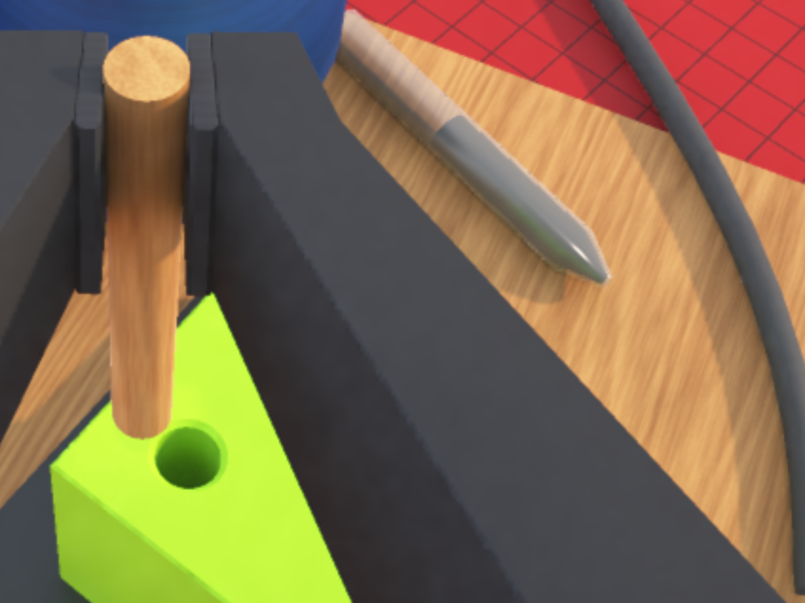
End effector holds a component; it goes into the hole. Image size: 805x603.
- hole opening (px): [187, 455]
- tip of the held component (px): [141, 412]
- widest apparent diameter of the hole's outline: 68 px
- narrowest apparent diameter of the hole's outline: 62 px
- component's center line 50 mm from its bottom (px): [145, 178]
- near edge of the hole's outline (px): [186, 486]
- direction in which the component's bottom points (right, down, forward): [0.04, 0.59, 0.80]
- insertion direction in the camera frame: [0.03, 0.58, 0.82]
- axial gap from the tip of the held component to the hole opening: 18.9 mm
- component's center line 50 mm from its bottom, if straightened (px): [149, 186]
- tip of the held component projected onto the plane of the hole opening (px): [139, 472]

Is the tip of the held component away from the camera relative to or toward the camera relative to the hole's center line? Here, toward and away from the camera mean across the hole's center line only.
toward

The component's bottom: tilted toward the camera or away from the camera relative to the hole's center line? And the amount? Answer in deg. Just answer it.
toward, 1°

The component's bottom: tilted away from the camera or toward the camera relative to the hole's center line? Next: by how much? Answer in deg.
toward, 1°

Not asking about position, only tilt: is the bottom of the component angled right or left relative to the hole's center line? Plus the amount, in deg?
right, 1°

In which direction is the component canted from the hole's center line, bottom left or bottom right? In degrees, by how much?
right, 1°
